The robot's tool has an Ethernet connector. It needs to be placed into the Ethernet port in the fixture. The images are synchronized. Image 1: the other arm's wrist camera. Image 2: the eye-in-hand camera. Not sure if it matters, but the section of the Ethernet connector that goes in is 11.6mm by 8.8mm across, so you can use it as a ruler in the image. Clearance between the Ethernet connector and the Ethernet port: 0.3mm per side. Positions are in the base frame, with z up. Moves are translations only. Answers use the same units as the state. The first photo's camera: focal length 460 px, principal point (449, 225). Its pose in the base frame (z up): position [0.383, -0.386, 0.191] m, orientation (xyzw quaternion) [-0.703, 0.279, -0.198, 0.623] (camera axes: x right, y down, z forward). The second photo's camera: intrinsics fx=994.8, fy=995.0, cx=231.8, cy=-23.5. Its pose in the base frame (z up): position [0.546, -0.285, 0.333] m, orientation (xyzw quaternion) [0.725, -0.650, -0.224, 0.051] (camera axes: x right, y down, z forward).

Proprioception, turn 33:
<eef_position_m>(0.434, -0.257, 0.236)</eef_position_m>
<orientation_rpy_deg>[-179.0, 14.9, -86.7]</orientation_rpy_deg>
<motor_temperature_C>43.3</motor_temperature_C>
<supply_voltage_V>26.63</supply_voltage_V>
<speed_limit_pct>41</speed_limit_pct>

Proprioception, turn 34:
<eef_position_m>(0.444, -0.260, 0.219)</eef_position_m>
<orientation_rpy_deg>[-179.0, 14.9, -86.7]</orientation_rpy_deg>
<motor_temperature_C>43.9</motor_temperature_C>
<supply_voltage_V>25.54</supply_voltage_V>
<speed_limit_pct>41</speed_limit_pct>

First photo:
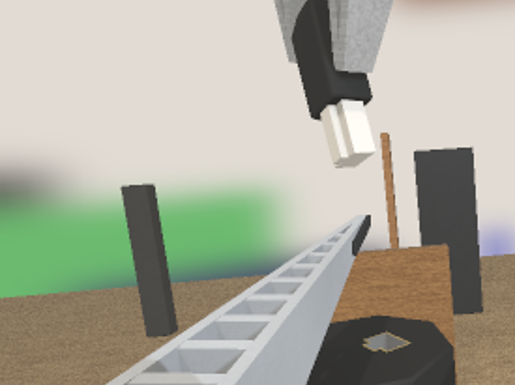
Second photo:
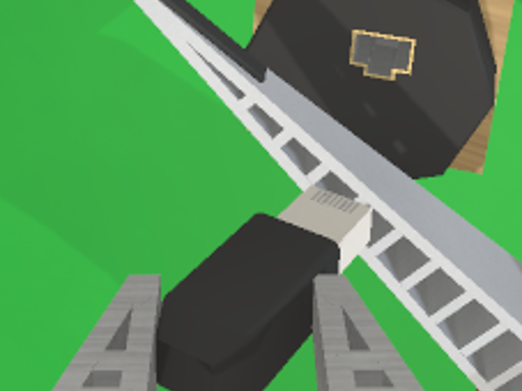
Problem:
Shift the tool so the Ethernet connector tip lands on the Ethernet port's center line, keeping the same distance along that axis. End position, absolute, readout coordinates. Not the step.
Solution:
(0.449, -0.260, 0.219)
